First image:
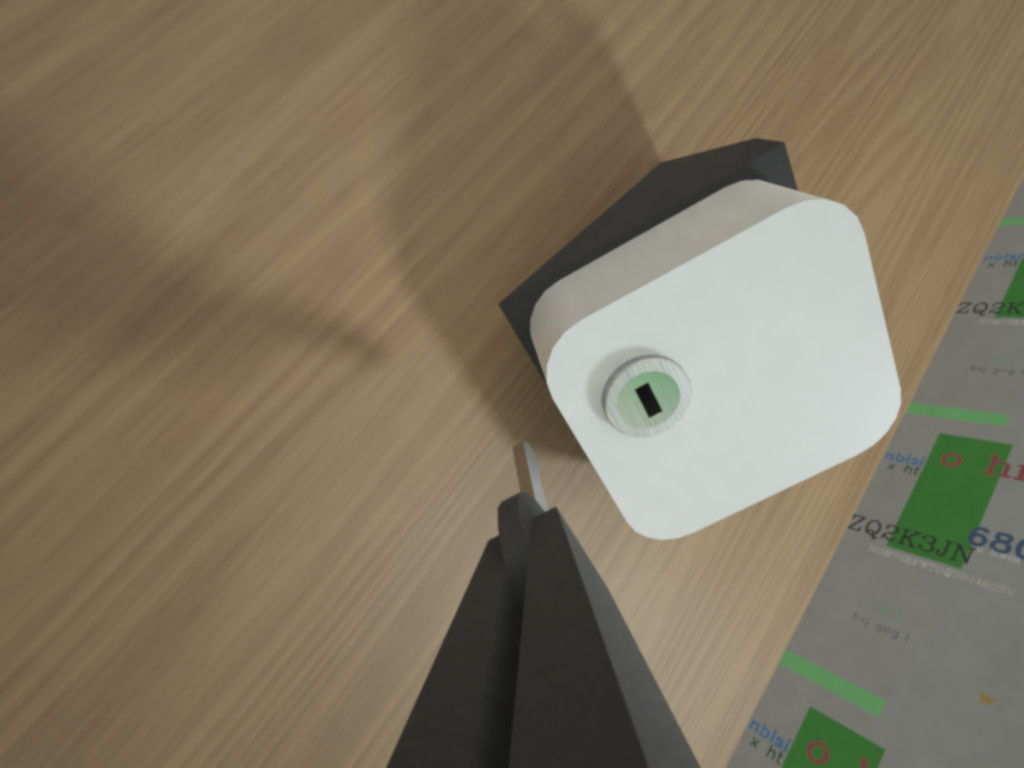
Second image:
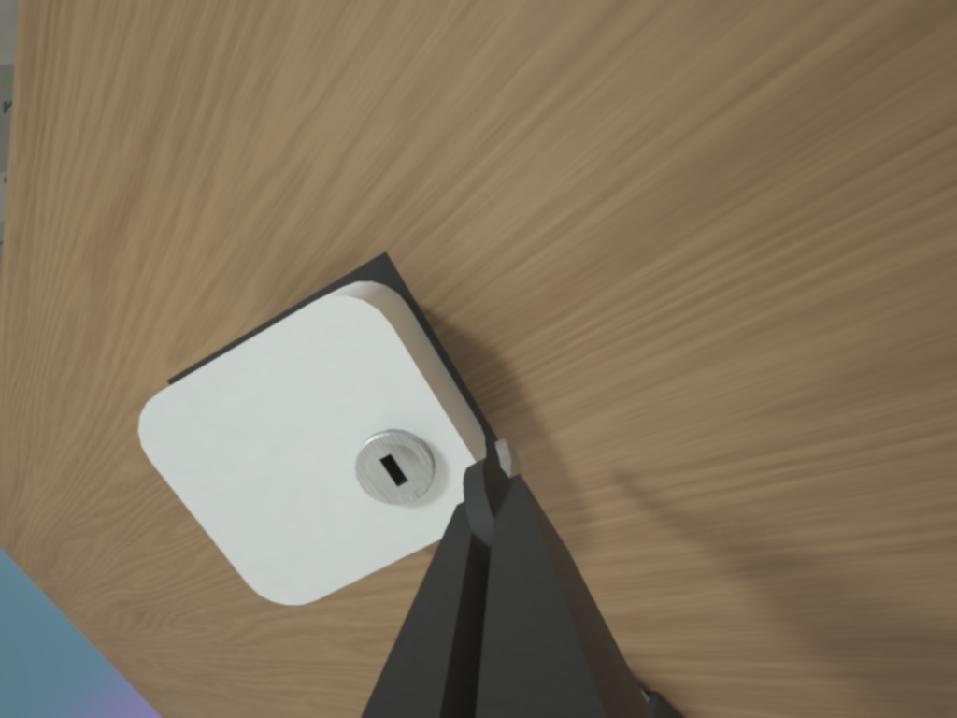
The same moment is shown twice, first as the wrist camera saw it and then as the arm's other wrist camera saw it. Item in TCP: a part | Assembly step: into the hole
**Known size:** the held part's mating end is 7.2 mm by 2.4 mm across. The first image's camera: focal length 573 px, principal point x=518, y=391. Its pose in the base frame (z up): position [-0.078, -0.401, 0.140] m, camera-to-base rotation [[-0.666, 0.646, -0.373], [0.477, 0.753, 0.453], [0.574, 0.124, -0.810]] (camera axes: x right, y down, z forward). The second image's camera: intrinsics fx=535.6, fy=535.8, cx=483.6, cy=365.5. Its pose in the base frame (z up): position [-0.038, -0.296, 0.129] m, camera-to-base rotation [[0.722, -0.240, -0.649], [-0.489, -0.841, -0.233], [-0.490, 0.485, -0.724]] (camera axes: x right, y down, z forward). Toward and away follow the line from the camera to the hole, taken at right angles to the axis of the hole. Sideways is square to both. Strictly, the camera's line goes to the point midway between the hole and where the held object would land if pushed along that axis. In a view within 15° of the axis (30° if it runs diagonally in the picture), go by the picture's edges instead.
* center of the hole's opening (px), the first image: x=648, y=400
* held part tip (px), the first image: x=524, y=448
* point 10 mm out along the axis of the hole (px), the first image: x=665, y=425
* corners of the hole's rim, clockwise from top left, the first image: x=634, y=389, x=648, y=381, x=662, y=411, x=648, y=418
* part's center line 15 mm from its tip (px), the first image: x=534, y=495
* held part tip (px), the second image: x=507, y=447
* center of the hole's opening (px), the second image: x=394, y=470
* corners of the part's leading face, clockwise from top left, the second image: x=500, y=445, x=509, y=440, x=514, y=448, x=505, y=453
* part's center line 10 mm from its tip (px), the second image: x=509, y=468
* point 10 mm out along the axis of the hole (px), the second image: x=386, y=492
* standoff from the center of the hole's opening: 4 mm
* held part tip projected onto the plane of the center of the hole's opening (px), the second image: x=506, y=439
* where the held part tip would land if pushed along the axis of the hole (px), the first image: x=522, y=438
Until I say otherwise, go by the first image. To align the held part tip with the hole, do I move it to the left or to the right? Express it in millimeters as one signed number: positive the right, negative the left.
27
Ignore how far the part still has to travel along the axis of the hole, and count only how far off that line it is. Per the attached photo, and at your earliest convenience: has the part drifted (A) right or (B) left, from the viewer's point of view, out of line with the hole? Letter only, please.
B
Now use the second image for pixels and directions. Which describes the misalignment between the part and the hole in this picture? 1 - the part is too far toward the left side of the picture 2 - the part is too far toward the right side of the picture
2
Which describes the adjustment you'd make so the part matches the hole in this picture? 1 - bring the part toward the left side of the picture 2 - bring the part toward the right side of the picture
1
